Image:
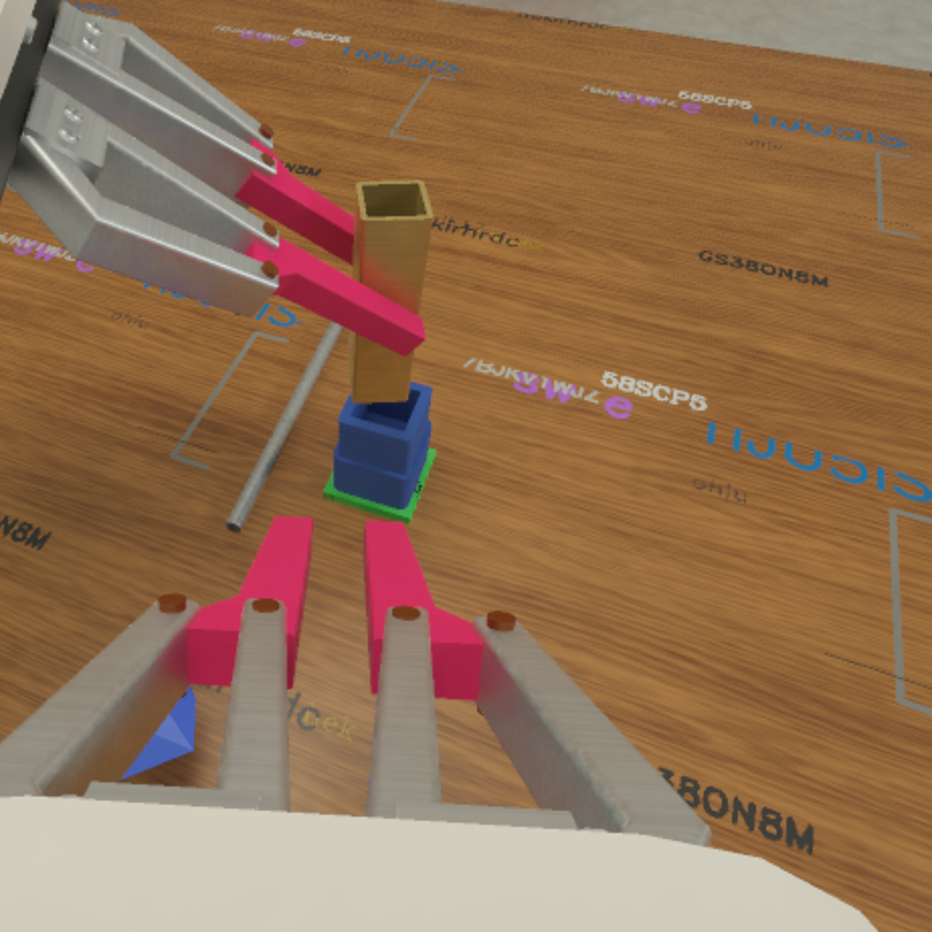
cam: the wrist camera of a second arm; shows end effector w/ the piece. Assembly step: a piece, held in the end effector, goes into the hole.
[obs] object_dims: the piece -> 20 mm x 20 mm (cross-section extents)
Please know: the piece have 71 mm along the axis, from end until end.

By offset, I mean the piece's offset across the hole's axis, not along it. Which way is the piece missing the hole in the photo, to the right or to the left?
It's missing it to the left.
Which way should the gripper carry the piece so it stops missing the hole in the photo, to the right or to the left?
It should carry it to the right.
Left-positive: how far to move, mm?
-3.8 mm
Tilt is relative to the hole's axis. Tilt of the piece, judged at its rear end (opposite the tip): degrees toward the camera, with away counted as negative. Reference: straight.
-2°
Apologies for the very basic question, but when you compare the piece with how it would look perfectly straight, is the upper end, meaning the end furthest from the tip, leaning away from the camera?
Yes
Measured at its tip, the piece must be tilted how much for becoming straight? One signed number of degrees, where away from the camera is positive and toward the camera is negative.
+2°
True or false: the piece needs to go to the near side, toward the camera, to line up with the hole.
False
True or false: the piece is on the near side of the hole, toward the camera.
True
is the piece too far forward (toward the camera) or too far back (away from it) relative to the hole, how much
too far forward, 4.9 mm
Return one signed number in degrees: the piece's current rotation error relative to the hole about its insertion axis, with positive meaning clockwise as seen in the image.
-25
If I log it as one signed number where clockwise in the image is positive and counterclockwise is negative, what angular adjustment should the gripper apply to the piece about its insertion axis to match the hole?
25°
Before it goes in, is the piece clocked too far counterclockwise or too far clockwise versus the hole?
counterclockwise
